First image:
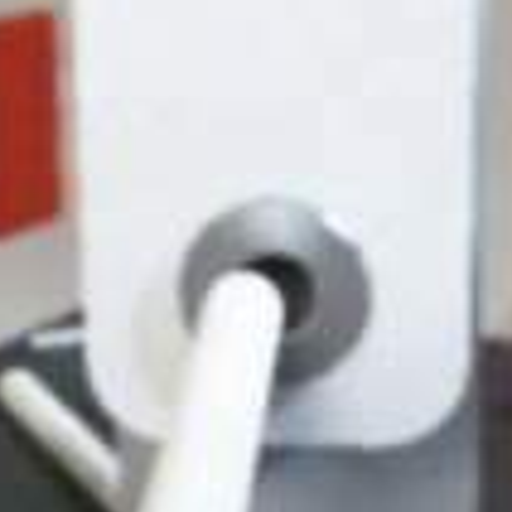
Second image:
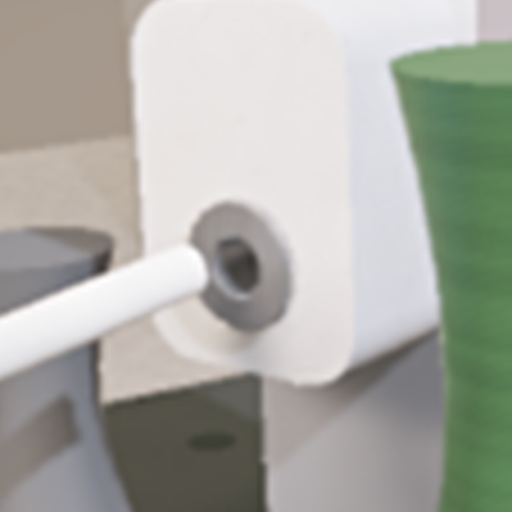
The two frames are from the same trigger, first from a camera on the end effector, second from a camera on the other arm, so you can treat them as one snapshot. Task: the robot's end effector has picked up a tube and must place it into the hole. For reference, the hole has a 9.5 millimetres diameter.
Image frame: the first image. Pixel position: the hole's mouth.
(274, 296)
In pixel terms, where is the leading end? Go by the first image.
(242, 310)
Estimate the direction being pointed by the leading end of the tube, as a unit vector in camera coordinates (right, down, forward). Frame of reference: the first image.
[0.02, -0.26, 0.97]
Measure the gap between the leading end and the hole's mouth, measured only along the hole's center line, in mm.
8.9 mm
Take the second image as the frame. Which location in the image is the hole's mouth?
(235, 267)
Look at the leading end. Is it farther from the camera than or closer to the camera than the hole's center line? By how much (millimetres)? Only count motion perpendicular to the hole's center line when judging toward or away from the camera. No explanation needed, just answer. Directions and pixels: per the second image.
Farther, 2.1 mm
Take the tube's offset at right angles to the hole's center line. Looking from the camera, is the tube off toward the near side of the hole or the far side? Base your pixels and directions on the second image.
Far side
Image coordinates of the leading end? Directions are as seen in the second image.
(186, 271)
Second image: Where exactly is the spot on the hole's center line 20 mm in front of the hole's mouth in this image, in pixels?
(151, 297)
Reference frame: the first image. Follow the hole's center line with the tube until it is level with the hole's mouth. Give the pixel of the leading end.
(250, 287)
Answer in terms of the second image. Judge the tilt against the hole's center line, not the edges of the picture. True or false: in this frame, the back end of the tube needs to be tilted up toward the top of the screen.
True
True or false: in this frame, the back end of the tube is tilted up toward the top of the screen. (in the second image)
False
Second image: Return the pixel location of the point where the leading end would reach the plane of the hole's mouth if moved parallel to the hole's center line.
(222, 258)
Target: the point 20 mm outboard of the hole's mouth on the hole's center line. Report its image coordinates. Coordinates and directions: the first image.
(259, 354)
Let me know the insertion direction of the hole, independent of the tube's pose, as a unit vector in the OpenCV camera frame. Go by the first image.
[0.03, -0.22, 0.98]
